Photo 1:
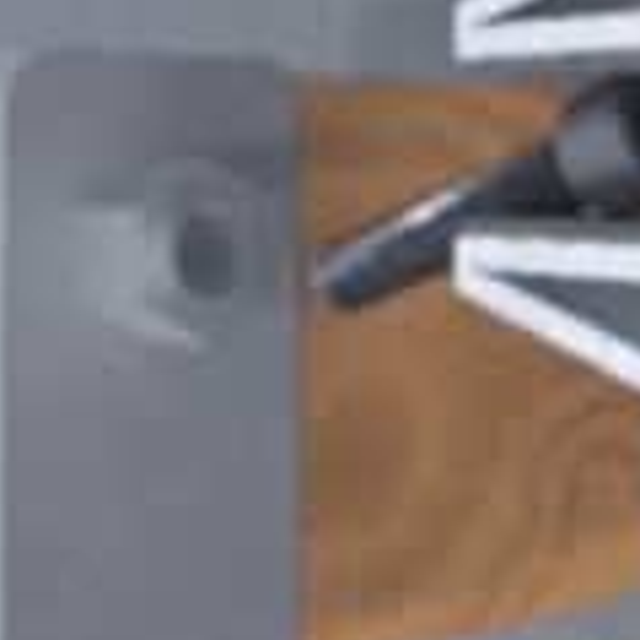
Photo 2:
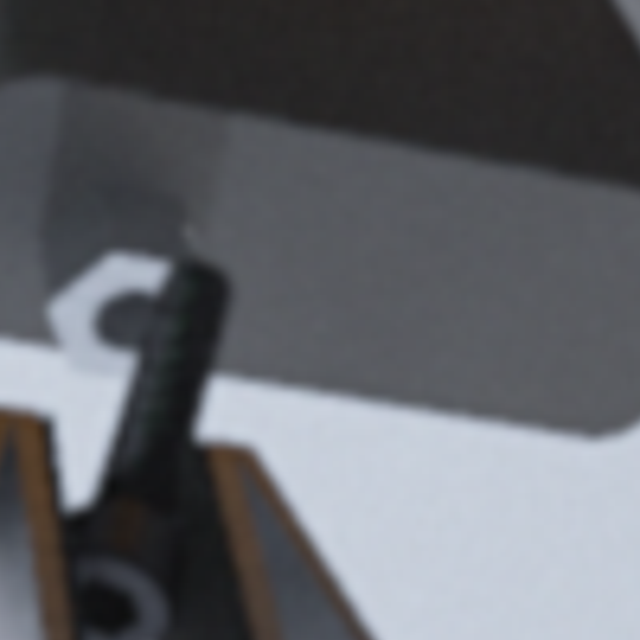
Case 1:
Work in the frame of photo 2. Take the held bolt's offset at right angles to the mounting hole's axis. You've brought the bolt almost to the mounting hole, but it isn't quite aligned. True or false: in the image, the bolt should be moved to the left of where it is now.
True
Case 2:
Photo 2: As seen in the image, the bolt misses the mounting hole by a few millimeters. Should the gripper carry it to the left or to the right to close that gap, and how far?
To the left, 6 mm
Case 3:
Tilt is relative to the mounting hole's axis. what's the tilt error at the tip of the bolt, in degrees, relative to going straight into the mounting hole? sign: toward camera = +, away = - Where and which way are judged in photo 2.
-8°
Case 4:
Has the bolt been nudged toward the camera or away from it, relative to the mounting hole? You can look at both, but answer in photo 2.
Toward it
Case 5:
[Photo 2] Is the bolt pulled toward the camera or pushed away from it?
pulled
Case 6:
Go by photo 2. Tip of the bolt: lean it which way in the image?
Left
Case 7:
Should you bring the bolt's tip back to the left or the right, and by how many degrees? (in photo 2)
The left, 16°
